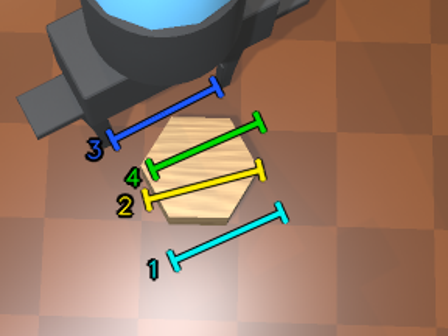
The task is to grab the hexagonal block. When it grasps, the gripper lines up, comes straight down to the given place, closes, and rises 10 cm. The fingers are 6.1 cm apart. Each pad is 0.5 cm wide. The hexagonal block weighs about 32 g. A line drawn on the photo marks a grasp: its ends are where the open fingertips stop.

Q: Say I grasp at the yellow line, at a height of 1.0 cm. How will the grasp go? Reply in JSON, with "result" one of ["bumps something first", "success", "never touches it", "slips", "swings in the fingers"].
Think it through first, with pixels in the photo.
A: Open fingertips: (147, 199) and (260, 170)
Way in: clear.
The fingers overlap it by 1.3 cm from their tips.
Width at the pads: 5.3 cm
Once gripped, the pads press on it about 5° from head-on.
Weight: about 32 g
Center of mass: (199, 172), 0.8 cm horizontally from the middle of where it's gripped
The pads can hold that.
Answer: {"result": "success"}
